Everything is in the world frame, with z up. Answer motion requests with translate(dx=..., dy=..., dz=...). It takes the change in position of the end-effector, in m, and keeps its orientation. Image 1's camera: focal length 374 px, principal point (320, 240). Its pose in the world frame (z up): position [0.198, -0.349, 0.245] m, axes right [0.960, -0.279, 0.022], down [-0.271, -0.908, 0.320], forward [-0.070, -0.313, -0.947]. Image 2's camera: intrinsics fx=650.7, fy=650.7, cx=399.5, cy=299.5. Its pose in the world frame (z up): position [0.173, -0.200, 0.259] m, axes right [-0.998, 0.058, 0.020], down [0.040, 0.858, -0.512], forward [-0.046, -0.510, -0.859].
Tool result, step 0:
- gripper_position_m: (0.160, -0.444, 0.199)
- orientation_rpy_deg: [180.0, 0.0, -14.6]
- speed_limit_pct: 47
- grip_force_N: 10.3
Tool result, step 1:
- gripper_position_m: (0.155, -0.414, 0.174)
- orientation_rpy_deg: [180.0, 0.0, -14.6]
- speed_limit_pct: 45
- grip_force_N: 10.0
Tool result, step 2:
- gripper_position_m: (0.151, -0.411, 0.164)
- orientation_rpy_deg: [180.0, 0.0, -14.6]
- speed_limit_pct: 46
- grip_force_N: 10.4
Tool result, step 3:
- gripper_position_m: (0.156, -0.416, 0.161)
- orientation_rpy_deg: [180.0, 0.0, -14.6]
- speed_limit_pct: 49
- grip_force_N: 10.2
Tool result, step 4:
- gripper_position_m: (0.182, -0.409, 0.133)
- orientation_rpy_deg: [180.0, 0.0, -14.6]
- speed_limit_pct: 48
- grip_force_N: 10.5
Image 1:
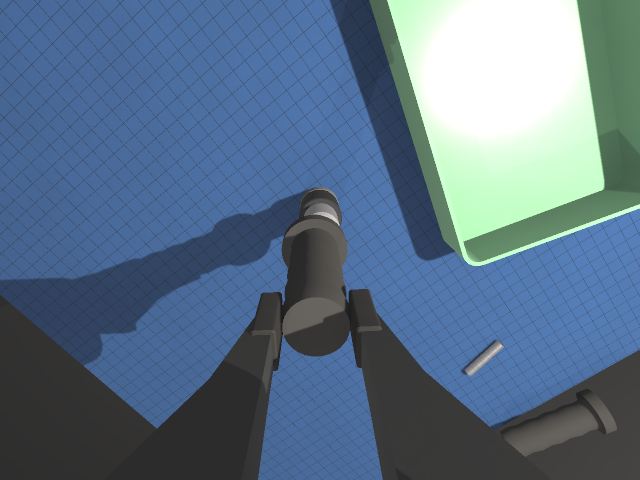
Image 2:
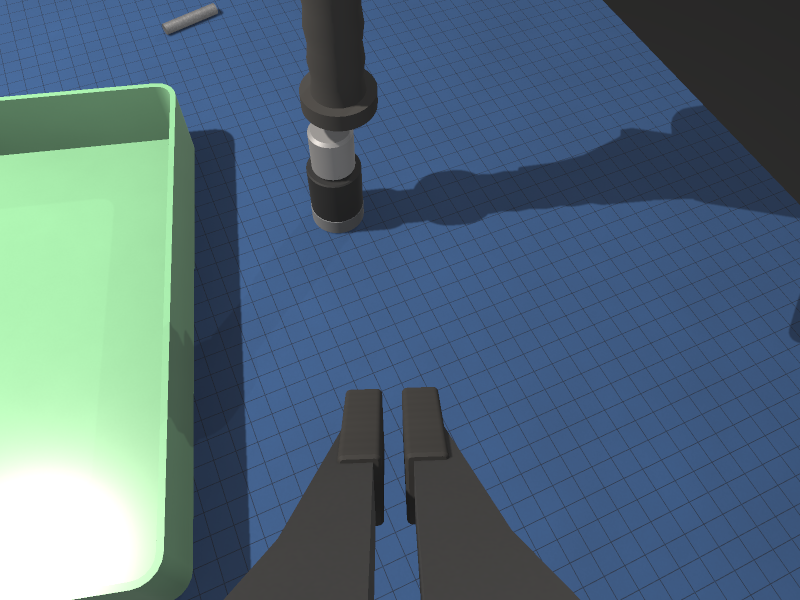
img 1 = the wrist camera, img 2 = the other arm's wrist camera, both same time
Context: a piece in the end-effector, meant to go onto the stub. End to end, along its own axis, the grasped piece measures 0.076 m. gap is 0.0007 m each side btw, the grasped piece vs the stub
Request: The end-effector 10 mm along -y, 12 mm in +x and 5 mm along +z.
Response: translate(dx=0.012, dy=-0.010, dz=0.005)
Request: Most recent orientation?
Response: [180.0, 0.0, -14.6]
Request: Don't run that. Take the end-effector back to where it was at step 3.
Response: translate(dx=-0.026, dy=-0.007, dz=0.028)
